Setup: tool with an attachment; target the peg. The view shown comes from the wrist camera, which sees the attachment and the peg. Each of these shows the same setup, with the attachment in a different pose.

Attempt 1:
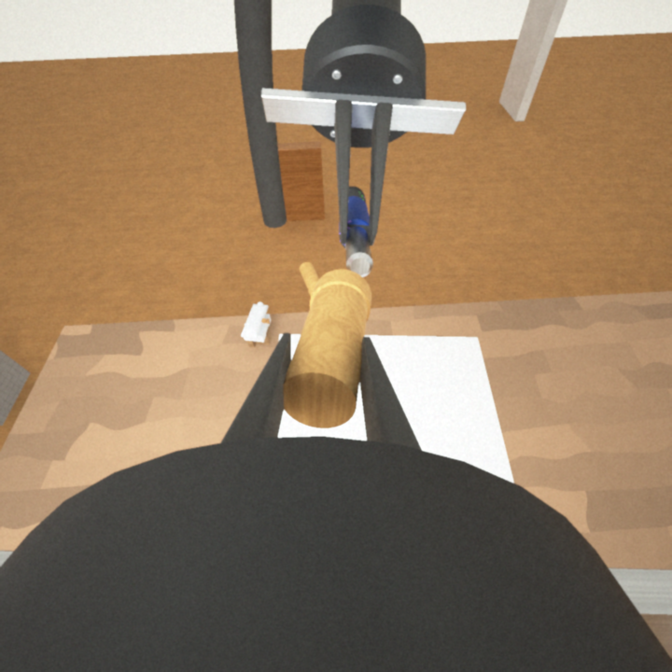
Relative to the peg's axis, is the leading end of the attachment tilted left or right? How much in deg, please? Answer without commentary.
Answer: Right, 7.1 degrees
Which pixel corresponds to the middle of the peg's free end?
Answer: (359, 266)

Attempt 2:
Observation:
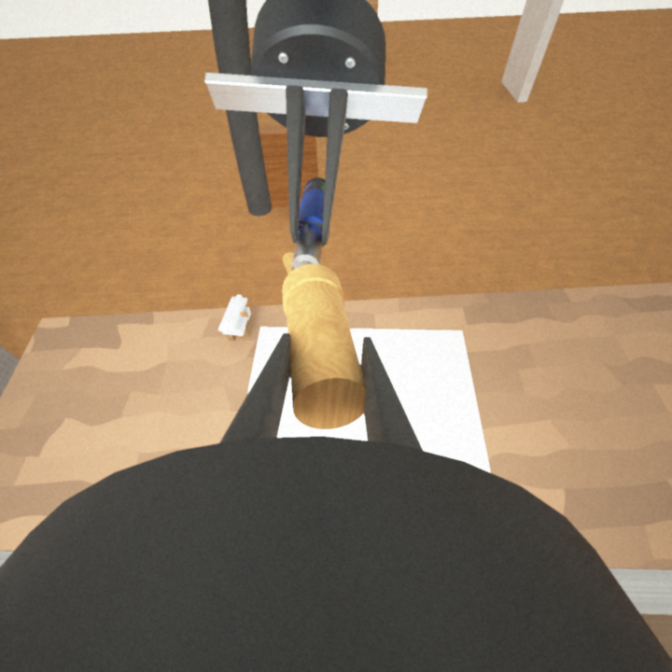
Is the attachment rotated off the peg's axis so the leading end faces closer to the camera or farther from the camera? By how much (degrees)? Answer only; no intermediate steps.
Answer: Closer, 0.3 degrees
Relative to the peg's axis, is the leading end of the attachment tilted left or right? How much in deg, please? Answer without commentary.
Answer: Left, 8.6 degrees
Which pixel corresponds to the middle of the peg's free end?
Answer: (305, 269)

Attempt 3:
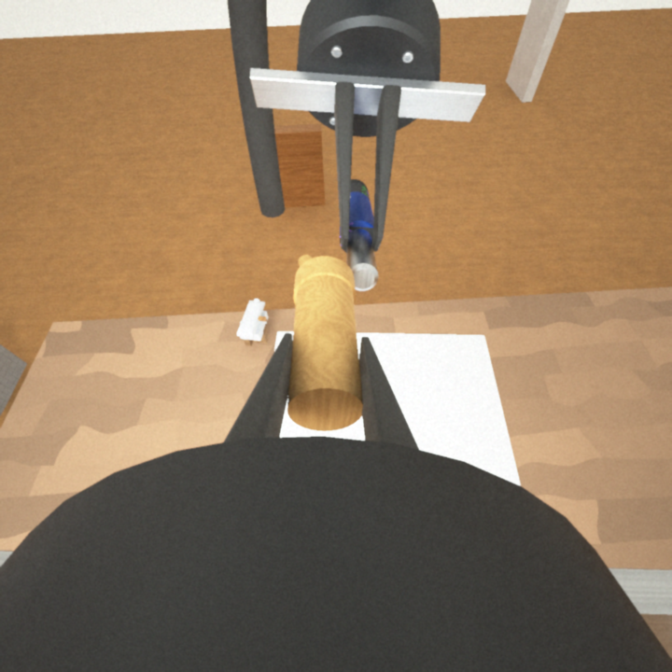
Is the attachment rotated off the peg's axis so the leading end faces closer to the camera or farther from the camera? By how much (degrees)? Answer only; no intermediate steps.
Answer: Closer, 7.8 degrees
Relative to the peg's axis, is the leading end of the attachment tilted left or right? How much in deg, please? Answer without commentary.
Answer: Left, 1.6 degrees
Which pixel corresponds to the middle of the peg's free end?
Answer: (363, 279)

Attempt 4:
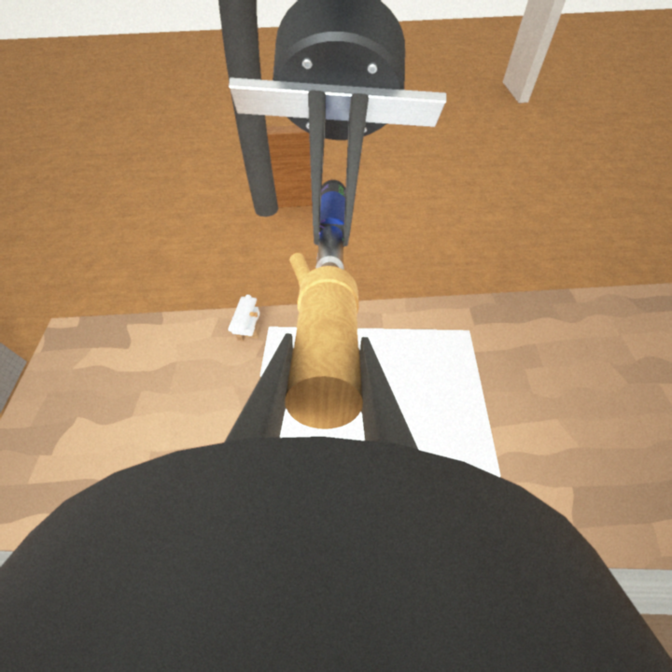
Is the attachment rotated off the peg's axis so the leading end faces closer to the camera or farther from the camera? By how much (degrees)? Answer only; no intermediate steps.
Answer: 0.0 degrees
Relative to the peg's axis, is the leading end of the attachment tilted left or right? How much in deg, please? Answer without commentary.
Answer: 0.0 degrees
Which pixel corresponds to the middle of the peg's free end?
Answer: (329, 271)

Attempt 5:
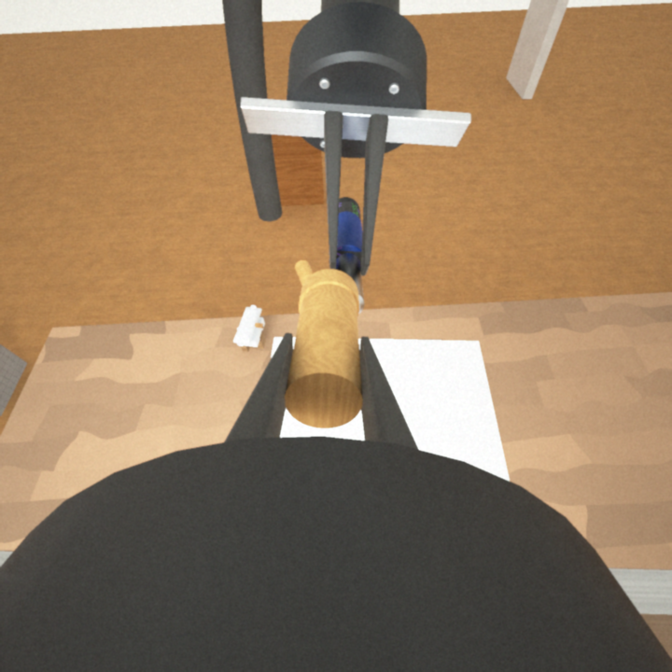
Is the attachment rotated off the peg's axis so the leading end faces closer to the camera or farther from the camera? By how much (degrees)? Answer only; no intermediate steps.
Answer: Farther, 2.8 degrees
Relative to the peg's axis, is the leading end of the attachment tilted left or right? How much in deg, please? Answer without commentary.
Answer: Right, 0.4 degrees
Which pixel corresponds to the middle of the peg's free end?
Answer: (349, 307)

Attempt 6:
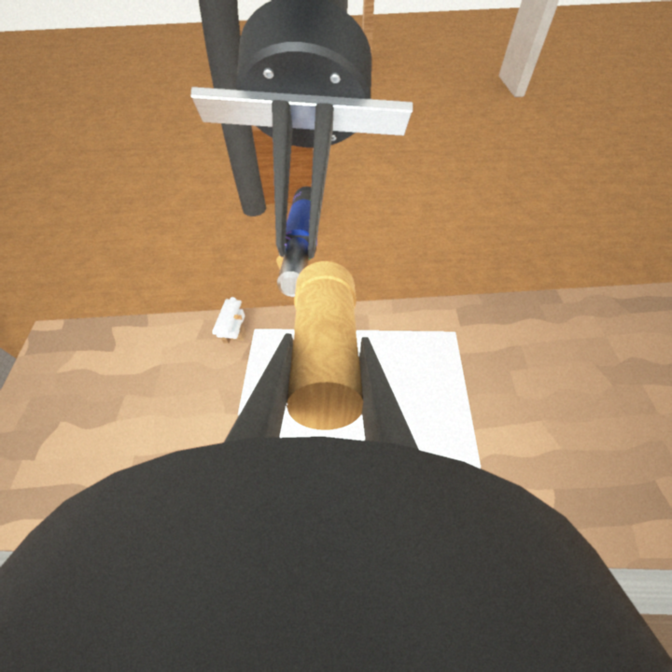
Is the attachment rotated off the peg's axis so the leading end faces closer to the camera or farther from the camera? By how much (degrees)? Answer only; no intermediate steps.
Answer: Closer, 2.6 degrees
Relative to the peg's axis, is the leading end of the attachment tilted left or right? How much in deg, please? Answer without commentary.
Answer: Left, 1.8 degrees
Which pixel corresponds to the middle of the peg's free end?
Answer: (290, 286)
